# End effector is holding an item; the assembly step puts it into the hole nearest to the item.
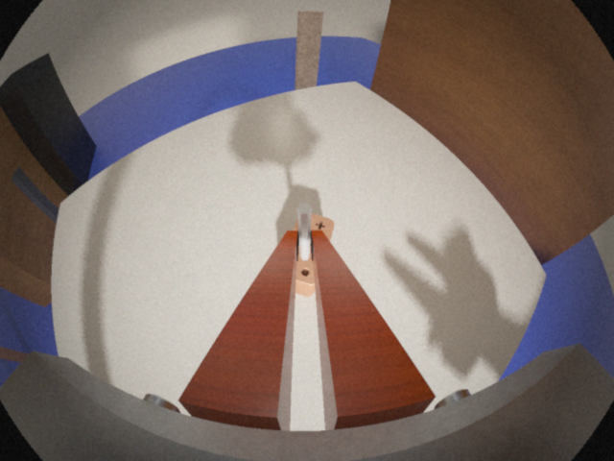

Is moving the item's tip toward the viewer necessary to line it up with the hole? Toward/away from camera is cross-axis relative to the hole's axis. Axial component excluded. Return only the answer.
yes
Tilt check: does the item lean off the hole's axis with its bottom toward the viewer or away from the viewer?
away
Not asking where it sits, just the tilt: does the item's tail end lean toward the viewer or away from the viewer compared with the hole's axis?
toward
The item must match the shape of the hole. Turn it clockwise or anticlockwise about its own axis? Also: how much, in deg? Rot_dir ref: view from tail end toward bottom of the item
Unclear from this view: somewhere between 30.0° clockwise and 1.0° anticlockwise. A closer look or another angle would help.
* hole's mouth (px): (305, 272)
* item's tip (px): (304, 256)
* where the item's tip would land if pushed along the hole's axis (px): (303, 266)
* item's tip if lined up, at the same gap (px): (306, 262)
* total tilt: 3.9°
